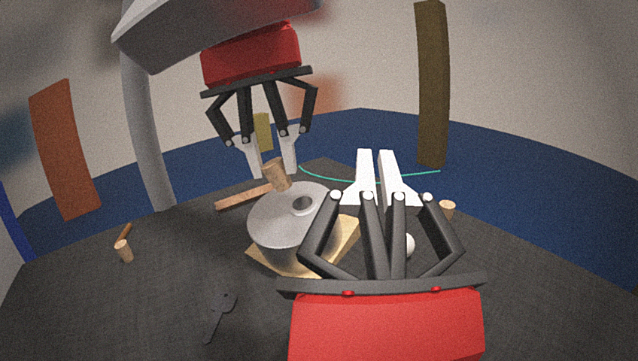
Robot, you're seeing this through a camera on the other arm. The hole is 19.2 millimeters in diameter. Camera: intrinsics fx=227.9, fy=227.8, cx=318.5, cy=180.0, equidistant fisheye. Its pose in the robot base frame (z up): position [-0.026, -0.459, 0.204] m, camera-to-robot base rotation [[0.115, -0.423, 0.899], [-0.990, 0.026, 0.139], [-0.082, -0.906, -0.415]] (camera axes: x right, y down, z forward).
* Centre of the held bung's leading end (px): [284, 187]
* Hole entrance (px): [302, 203]
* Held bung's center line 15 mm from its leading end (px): [276, 172]
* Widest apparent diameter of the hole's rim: 21 px
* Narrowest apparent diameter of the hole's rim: 13 px
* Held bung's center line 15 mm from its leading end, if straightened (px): [279, 173]
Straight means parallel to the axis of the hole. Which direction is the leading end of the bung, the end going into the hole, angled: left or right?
right
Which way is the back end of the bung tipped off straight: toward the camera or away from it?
The back end is tipped away from the camera.
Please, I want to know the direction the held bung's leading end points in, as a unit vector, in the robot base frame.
[0.06, -0.32, -0.95]
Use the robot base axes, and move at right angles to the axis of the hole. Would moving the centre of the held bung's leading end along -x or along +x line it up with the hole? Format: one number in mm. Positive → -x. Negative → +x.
-0.7
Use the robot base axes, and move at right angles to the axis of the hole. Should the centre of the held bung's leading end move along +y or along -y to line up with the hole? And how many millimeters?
9.9 mm -y
